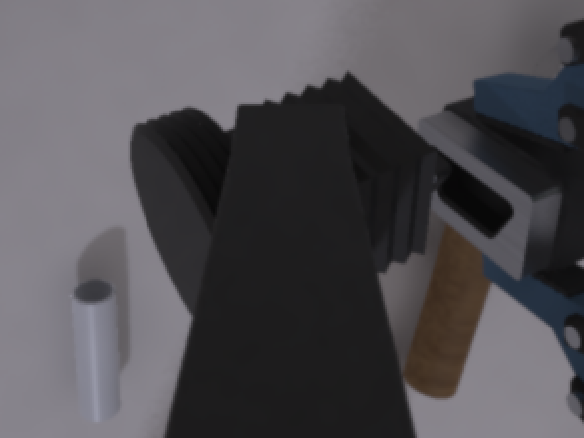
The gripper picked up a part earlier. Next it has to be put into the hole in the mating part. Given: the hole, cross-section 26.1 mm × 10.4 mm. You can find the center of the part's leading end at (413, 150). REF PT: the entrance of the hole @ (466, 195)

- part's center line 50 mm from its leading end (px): (191, 241)
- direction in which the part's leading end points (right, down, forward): [0.87, -0.31, 0.40]
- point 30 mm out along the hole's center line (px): (349, 238)
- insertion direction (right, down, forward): [0.87, -0.24, 0.44]
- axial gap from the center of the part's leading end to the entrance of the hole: 0.0124 m
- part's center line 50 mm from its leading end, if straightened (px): (189, 223)
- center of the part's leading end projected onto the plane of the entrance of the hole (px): (460, 134)
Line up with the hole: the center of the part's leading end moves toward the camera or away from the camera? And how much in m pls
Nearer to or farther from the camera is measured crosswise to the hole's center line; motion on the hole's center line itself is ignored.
away, 0.0056 m
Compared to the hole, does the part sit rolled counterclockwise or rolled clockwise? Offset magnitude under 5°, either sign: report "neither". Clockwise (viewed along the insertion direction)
clockwise
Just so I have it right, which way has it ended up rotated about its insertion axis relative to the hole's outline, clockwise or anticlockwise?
Clockwise
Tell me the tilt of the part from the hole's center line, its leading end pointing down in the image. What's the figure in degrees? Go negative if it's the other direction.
-3
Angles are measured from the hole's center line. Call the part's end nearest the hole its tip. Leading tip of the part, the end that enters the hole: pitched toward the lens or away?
Toward the lens
